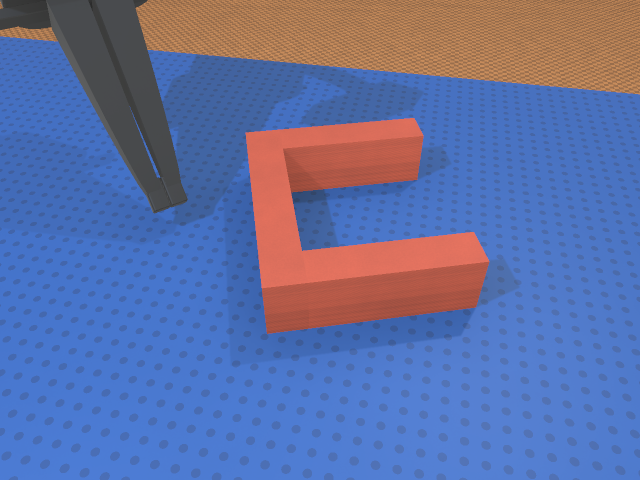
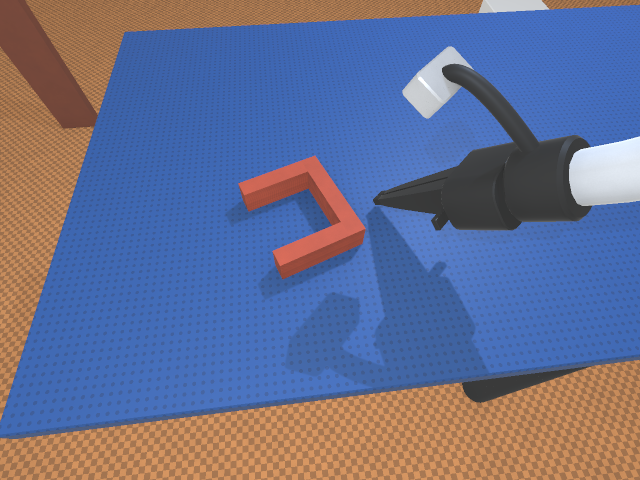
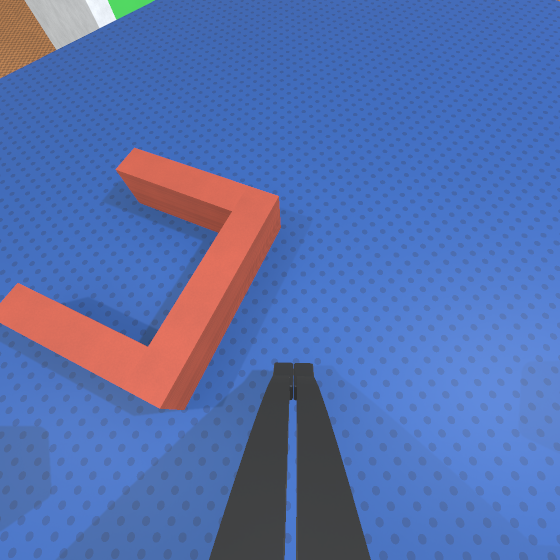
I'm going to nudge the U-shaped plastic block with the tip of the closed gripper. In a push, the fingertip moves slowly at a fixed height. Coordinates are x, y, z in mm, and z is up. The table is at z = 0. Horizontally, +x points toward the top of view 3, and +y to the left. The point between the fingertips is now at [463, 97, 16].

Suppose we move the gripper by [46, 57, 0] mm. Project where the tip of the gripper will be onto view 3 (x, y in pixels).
[196, 290]

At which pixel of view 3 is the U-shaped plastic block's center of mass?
[173, 272]

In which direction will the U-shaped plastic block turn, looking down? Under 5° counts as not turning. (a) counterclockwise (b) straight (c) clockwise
b
